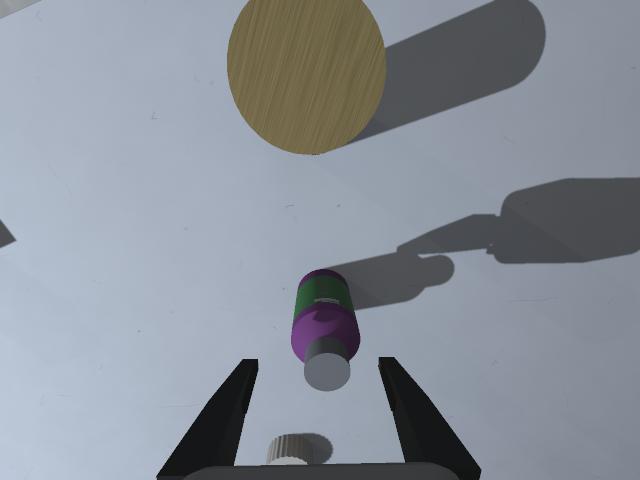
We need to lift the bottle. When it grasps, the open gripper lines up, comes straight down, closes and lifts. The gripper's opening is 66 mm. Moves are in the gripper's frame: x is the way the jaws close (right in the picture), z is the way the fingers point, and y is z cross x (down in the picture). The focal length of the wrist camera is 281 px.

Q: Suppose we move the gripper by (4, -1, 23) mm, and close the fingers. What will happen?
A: It slips out as the fingers close.

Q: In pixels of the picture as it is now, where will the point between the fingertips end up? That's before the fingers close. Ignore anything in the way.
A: (324, 334)

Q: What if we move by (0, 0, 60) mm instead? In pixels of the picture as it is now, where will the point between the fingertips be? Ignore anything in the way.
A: (317, 306)

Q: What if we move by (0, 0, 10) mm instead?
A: (318, 350)

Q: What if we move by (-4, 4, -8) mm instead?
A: (311, 379)

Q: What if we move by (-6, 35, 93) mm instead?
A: (311, 322)
